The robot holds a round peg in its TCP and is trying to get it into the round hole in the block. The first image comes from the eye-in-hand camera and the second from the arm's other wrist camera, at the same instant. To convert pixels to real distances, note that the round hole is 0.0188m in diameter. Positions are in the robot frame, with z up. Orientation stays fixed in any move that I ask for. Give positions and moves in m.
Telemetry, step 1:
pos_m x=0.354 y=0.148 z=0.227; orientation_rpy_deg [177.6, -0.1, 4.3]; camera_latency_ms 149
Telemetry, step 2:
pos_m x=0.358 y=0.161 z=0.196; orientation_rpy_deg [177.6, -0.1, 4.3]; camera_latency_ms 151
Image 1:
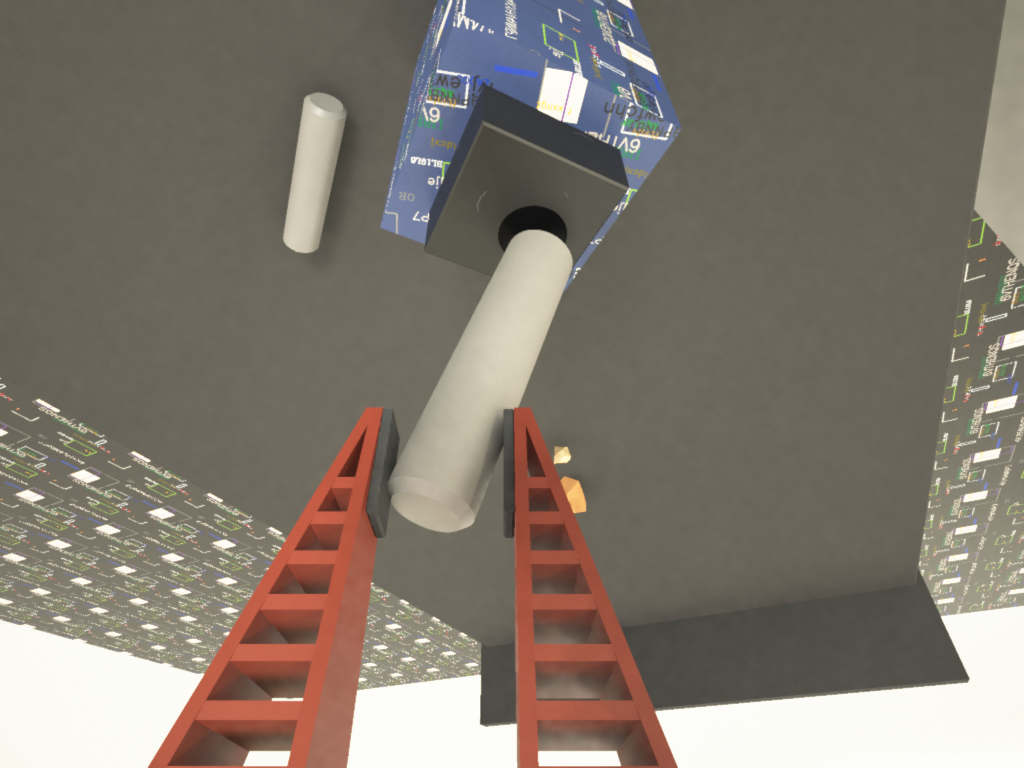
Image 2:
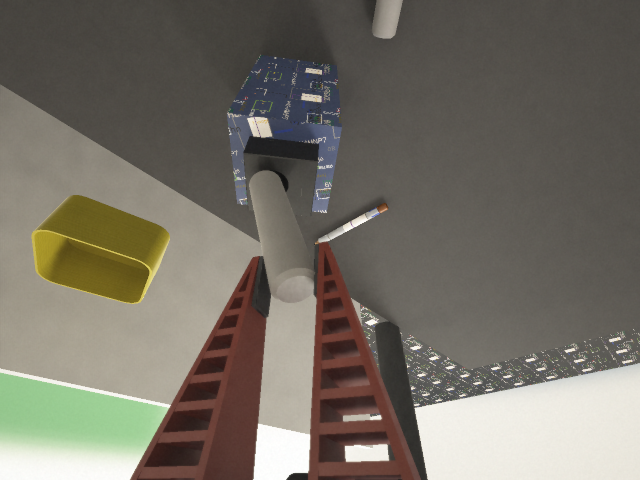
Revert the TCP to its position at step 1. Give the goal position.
x=0.354 y=0.148 z=0.227

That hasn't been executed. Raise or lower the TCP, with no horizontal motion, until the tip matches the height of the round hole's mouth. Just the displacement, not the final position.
x=0.000 y=0.000 z=-0.003

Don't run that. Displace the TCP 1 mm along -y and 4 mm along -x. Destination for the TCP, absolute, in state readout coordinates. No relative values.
x=0.354 y=0.160 z=0.196
